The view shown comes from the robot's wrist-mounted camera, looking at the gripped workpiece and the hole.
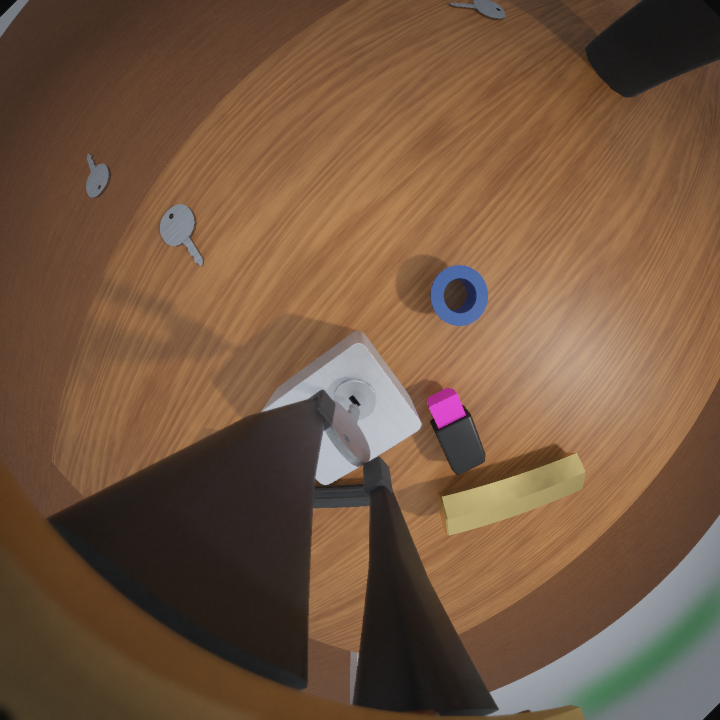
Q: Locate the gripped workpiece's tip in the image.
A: (355, 406)

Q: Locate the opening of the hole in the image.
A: (354, 401)

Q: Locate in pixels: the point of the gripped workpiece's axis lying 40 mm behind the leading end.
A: (344, 437)

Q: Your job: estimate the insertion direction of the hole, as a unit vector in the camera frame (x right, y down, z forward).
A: [-0.01, -0.26, 0.97]

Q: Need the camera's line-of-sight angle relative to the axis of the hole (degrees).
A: 23°

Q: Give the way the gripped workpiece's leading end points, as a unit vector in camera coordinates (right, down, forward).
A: [0.08, -0.14, 0.99]

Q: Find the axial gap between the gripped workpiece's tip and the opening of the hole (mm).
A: 5 mm

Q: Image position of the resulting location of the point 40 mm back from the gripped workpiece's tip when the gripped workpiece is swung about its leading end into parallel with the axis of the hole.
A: (354, 449)

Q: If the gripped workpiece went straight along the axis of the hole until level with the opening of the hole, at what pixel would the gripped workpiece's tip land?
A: (355, 402)

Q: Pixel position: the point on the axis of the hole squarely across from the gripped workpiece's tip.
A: (354, 405)

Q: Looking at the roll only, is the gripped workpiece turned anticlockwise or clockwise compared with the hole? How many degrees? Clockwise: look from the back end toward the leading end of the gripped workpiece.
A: 0°

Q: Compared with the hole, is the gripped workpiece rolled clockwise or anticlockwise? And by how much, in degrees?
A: 0°

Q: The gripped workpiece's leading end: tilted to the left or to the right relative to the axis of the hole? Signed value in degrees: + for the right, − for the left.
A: +6

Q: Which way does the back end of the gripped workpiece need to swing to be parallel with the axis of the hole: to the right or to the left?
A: Right

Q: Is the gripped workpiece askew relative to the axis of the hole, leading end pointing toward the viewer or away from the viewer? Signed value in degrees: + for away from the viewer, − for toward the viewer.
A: +7

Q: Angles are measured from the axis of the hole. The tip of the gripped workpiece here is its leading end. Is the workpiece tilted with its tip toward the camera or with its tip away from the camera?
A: It's tilted 7° with its tip away from the camera.
